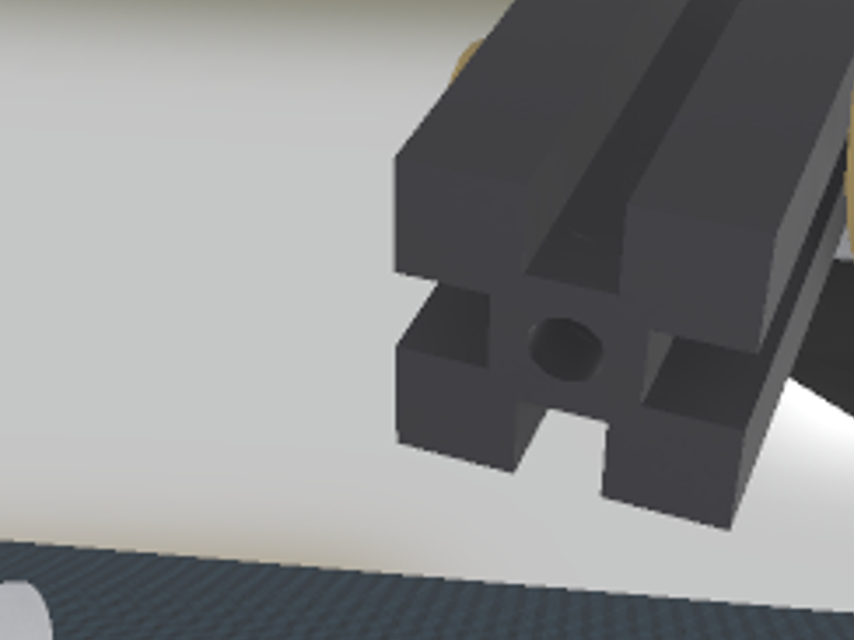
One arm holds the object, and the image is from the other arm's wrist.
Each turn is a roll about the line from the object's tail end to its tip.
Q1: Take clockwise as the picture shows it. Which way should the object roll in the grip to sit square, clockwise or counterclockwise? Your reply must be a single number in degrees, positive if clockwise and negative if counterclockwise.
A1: -11.3
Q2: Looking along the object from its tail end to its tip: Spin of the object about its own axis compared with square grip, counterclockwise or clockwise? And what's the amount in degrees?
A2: Counterclockwise, 11.3°
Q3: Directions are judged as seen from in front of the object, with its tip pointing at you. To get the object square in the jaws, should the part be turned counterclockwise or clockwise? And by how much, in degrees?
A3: Counterclockwise, 11.3°
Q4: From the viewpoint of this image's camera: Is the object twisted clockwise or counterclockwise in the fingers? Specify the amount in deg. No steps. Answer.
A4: Clockwise, 11.3°
